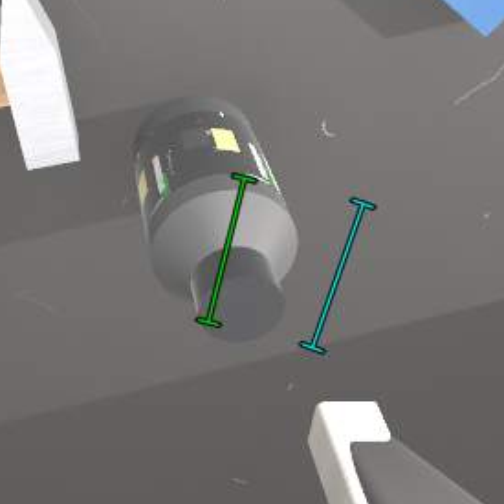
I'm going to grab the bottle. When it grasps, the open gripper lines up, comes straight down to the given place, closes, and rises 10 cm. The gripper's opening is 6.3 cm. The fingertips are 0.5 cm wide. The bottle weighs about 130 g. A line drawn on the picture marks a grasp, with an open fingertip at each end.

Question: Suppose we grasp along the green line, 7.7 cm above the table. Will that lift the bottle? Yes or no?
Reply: Yes
